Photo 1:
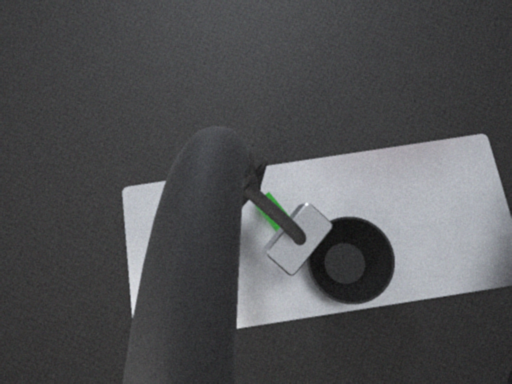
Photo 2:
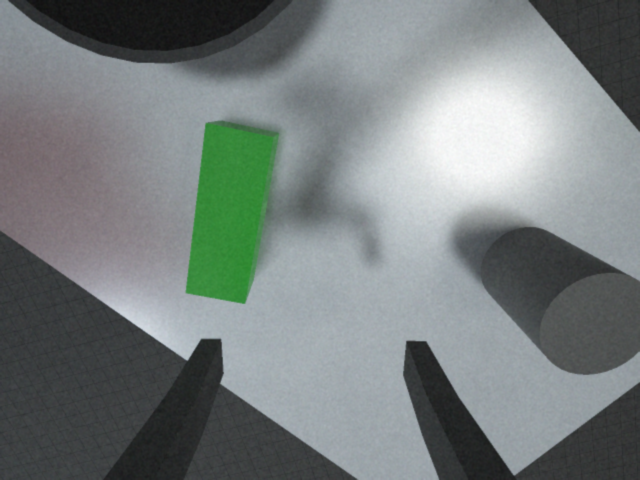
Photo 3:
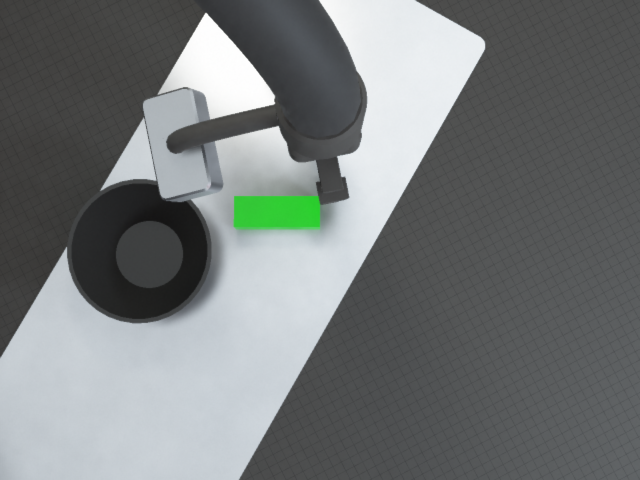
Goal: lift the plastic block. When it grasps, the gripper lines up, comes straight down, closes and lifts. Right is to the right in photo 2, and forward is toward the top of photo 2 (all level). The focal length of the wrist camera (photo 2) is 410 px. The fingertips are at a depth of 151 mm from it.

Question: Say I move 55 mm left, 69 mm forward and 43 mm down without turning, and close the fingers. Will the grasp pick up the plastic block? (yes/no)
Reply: no

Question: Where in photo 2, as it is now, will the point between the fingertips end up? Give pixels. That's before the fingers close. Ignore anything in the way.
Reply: (181, 154)

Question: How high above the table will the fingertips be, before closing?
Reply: 13 mm
